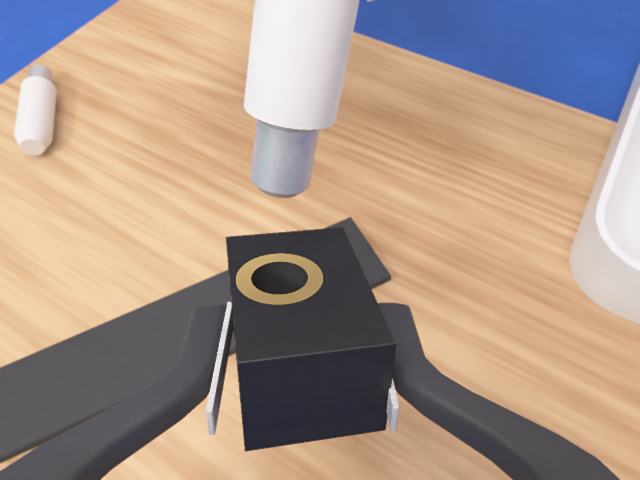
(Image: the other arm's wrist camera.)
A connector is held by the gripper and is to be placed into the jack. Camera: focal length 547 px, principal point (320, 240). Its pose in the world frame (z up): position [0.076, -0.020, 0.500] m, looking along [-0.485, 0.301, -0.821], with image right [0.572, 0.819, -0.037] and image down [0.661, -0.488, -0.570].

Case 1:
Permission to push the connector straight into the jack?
No. Swing the connector's back end 9 deg left, pivoting on its tip. Shift the connector 3.4 mm closer to the camera. Then push it straight in.

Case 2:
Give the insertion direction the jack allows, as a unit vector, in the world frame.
[0.30, -0.27, -0.91]

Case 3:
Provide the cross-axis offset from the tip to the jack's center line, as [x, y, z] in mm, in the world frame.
[2.6, -1.7, 1.4]

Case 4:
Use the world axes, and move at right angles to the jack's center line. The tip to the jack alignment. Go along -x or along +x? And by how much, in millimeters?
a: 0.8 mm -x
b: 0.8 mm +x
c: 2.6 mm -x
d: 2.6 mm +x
d

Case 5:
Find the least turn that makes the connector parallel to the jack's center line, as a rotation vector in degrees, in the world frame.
[7, -5, 4]

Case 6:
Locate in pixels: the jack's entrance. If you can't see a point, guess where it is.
(279, 277)

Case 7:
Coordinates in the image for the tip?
(278, 188)

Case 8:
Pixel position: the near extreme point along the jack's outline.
(280, 294)

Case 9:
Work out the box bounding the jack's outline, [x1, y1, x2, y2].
[251, 261, 308, 294]

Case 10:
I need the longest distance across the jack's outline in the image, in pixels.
57 px

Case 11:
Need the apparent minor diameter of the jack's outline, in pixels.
33 px

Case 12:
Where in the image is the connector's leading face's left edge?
(258, 185)

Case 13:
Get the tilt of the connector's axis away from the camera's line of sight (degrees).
63 deg

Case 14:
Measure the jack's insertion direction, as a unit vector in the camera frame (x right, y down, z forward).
[-0.02, 0.85, 0.52]

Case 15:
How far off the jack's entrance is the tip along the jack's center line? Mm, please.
16.8 mm

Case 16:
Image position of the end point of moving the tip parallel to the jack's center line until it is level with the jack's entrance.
(280, 267)

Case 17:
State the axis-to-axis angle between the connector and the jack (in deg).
9 deg
